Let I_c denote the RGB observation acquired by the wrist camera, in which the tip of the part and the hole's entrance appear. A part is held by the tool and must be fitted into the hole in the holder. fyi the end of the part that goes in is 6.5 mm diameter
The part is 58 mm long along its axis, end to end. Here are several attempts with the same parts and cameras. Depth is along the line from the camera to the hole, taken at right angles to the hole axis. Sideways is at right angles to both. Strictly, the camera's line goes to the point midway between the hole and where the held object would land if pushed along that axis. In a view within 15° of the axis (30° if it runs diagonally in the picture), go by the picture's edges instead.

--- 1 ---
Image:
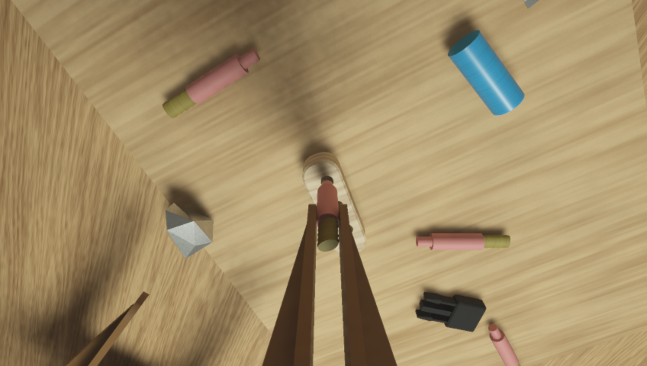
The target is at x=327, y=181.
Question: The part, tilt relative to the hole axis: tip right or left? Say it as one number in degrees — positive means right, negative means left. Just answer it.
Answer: 0

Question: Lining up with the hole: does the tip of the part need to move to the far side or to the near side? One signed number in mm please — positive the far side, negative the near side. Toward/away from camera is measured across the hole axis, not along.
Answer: 0.1

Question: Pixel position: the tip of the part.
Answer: x=327, y=185

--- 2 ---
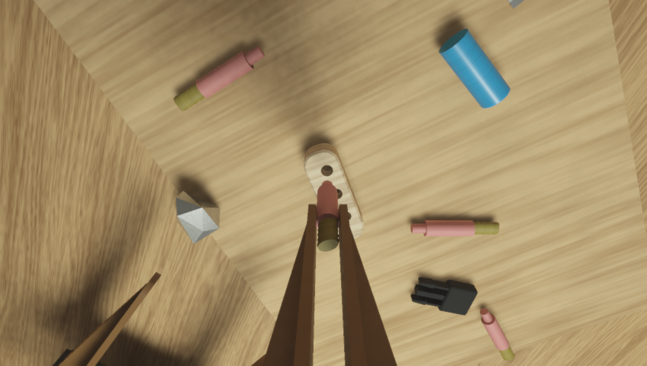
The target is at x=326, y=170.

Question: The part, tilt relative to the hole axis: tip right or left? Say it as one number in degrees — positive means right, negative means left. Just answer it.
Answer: 0

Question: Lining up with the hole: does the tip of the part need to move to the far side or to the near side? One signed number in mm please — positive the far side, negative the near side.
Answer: 0.0

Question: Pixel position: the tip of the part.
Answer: x=327, y=185

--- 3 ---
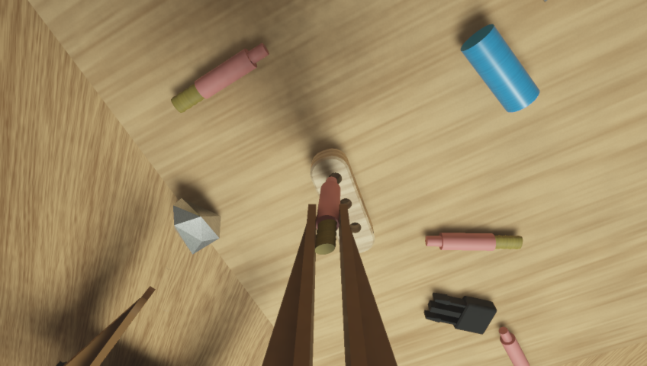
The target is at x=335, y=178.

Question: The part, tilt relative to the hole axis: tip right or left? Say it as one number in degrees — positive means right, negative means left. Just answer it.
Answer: 2

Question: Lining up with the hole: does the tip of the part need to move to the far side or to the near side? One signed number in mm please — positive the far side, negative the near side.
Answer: -0.3

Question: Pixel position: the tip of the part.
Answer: x=331, y=181

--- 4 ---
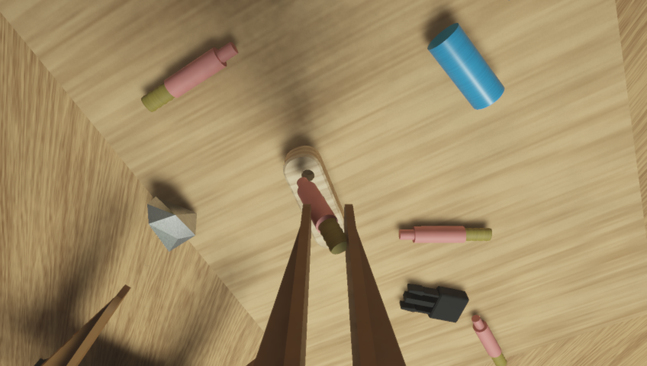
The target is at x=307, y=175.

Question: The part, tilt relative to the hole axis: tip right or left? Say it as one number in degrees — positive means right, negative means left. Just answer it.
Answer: -19

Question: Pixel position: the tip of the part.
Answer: x=302, y=182

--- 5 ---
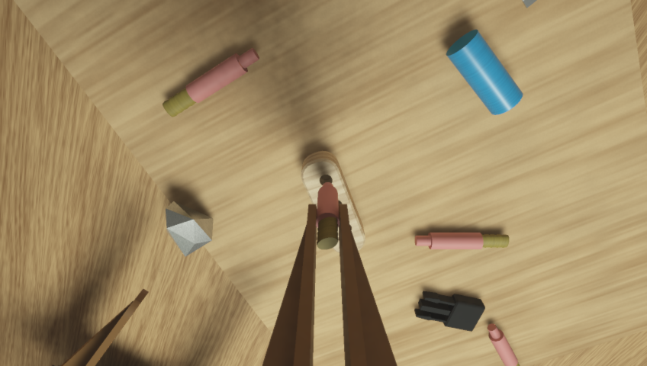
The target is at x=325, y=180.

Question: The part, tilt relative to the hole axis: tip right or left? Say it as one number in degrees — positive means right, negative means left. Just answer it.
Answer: 0

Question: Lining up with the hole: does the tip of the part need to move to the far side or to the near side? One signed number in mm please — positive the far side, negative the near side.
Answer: -1.3

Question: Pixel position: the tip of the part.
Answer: x=327, y=187

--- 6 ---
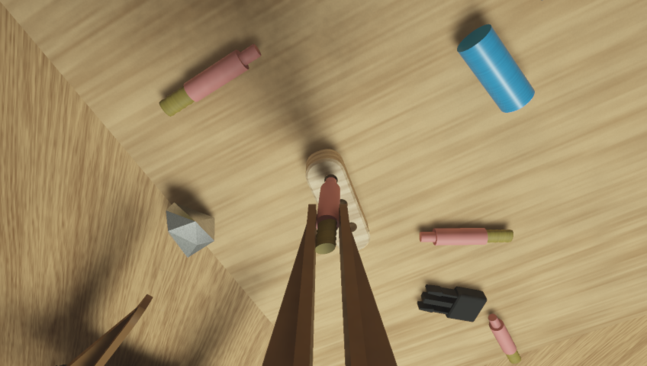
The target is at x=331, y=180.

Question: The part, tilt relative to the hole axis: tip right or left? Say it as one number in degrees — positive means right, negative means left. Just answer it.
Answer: 4

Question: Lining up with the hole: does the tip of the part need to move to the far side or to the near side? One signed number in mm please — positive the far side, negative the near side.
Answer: -0.2

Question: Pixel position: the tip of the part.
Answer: x=331, y=182

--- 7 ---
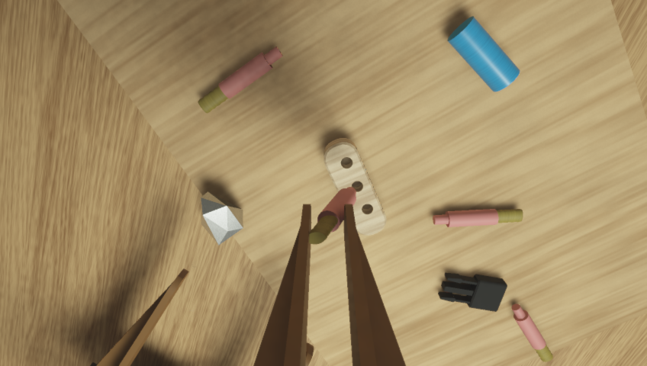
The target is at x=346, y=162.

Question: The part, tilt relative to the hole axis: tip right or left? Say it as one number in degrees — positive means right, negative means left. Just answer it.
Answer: 17

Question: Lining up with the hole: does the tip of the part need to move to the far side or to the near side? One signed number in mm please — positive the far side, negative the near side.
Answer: -8.7

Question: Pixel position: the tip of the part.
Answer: x=350, y=192

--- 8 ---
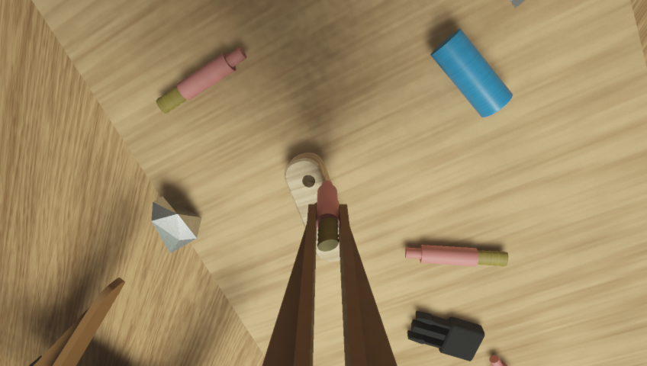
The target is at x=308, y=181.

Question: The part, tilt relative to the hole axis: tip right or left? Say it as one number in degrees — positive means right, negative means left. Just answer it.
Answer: -8

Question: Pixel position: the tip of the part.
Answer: x=327, y=185
